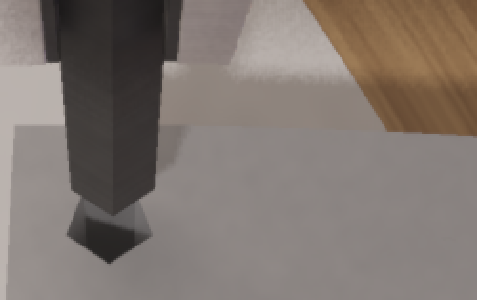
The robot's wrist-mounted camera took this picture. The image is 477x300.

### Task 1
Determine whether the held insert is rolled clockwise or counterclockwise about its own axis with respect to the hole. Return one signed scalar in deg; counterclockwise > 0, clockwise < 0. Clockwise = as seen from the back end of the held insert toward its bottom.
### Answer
1
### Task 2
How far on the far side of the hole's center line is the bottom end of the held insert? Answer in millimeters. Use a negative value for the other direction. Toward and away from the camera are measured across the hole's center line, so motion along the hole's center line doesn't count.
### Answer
0.8
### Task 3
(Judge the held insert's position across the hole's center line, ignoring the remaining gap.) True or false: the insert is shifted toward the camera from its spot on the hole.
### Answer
False
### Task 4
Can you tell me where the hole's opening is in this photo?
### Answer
[109, 222]
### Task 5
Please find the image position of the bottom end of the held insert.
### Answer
[112, 178]
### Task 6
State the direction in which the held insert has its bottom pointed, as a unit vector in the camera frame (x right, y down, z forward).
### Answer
[0.00, 0.31, 0.95]
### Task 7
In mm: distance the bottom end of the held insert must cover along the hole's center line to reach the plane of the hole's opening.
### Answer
10.7 mm
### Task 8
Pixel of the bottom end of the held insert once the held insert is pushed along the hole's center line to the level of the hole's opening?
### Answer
[112, 217]
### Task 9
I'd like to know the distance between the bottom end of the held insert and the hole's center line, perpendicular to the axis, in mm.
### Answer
0.9 mm
